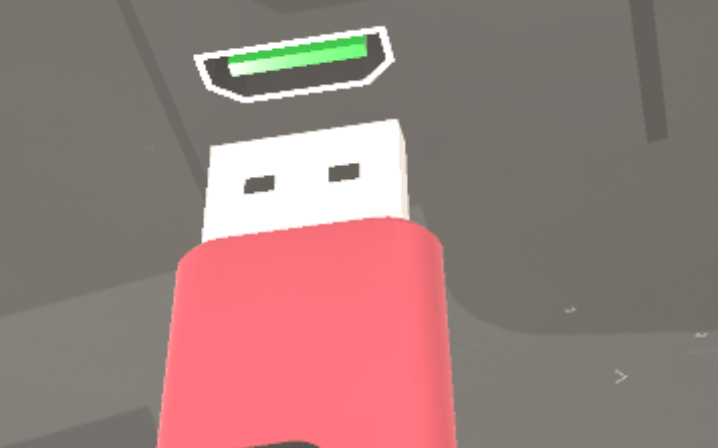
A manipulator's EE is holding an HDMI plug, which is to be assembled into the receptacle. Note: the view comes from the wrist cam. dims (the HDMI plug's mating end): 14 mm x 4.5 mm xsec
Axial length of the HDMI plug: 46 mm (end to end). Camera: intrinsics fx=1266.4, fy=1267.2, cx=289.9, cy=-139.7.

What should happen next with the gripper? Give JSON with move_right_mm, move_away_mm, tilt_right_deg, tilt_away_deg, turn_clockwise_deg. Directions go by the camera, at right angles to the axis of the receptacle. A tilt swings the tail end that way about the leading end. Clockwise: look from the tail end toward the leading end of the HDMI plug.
{"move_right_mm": -1.3, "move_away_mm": 0.3, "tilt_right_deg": -1, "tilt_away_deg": -3, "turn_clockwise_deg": 1}
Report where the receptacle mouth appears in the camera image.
(296, 67)
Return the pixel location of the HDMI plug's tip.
(310, 149)
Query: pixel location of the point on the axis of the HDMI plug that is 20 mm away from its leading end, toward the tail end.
(305, 410)
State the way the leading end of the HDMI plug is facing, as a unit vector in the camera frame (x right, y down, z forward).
[0.03, -0.63, 0.78]
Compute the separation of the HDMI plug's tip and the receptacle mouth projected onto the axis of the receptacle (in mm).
8.7 mm
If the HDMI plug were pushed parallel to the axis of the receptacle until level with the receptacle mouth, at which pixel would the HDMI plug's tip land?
(313, 65)
